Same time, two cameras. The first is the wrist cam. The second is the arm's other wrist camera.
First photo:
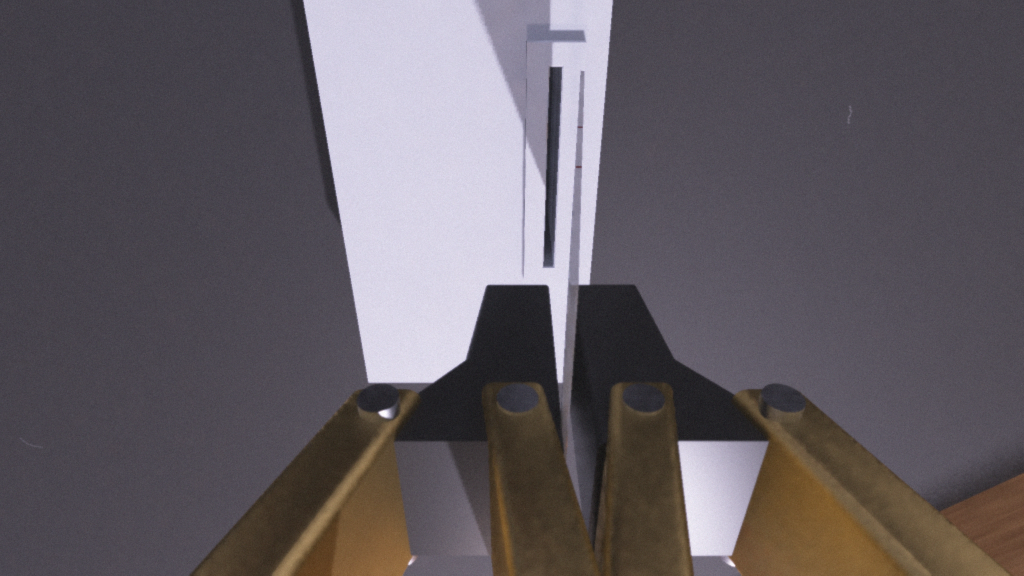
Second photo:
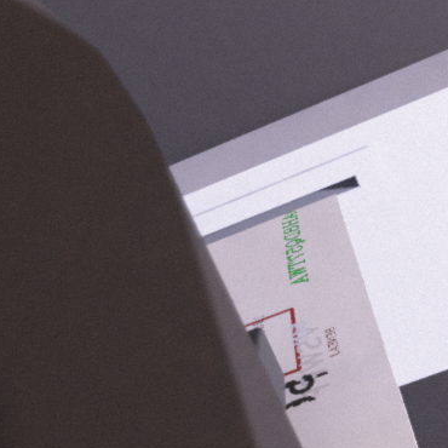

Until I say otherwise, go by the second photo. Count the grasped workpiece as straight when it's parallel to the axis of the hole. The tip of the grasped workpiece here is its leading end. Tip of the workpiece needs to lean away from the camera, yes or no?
Yes

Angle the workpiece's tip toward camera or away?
away

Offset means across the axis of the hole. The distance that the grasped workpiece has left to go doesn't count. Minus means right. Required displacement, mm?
-5.9 mm

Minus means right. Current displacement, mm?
5.9 mm

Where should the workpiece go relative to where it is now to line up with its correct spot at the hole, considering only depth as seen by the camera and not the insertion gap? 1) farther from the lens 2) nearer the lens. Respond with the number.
1

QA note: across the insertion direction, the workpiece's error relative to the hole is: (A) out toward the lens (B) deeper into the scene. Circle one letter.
A

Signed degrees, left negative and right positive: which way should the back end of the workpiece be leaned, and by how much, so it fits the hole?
-3°
